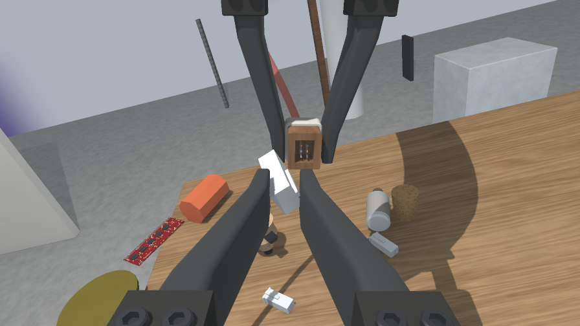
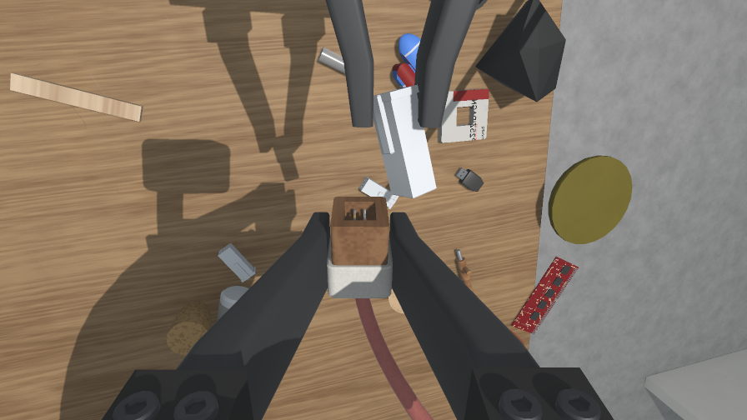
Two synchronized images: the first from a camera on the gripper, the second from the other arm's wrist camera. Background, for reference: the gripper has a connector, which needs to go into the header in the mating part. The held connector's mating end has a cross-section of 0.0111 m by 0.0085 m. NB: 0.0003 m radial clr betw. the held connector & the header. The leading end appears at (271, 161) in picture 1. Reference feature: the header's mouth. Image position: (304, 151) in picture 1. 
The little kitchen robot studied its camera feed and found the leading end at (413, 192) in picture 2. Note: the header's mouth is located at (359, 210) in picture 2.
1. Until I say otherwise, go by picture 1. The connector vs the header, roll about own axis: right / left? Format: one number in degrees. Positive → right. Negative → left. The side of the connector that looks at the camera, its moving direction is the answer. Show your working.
Across its leading end, its midline runs from (264, 166) to (279, 156)
Matched to the header, that would run from (262, 162) to (280, 160)
So it's rolled about 31° left
Answer: -31

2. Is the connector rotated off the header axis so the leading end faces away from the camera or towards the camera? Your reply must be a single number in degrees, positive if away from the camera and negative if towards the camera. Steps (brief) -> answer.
Leading end at (271, 161)
20 mm back along its center line: (281, 187)
If it were straight, that would be at (269, 180)
The difference has a component of 8.2 px away from the camera
At about 2.13 px/mm, that's 8.2 / 2.13 = 3.8 mm
Its tail end leans asin(3.8 / 20) = 11° that way, so its leading end points towards the camera
Answer: -11

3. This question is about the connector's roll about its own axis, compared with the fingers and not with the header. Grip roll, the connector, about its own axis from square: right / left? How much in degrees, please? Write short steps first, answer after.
Across its leading end, its midline runs from (264, 166) to (279, 156)
Square in the fingers, that would run from (262, 162) to (280, 160)
So it's rolled about 29° left
Answer: Left, 29°

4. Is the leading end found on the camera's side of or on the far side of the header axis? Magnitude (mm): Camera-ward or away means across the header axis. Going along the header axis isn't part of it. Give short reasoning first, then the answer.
Picture 1: leading end at (271, 161), header at (304, 151)
Picture 2: leading end at (413, 192), header at (359, 210)
Let g be the gap along the axis, d the offset away from picture 1's camera, and s the offset to the right in picture 1
s ≈ -15.9 mm
In picture 1 it looks 2.1 mm out along the axis: 0.36 g + 0.92 d + 0.14 s = 2.1
In picture 2 it looks 5.5 mm out along the axis: 0.88 g + 0.47 d - 0.01 s = 5.5
Solving: g = 4.5 mm, d = 2.9 mm
Answer: Far side, 2.9 mm

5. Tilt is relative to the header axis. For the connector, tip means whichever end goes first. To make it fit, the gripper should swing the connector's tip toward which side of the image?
Right

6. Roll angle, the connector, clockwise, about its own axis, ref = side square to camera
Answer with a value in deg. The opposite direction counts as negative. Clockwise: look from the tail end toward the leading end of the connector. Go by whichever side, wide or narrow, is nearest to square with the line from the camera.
-12

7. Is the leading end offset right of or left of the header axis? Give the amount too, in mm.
Left, 15.9 mm
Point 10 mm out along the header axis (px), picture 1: (305, 159)
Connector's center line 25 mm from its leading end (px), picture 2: (394, 106)
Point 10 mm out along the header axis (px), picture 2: (359, 179)
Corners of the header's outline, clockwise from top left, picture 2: (344, 201), (375, 201), (376, 220), (343, 220)
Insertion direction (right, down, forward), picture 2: [-0.01, 0.88, 0.48]
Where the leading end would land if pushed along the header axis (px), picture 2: (412, 205)
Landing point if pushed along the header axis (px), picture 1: (271, 158)

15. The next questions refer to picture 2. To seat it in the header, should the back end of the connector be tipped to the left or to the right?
right

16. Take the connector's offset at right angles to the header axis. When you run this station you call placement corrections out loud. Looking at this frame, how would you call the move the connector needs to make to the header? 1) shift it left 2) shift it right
1
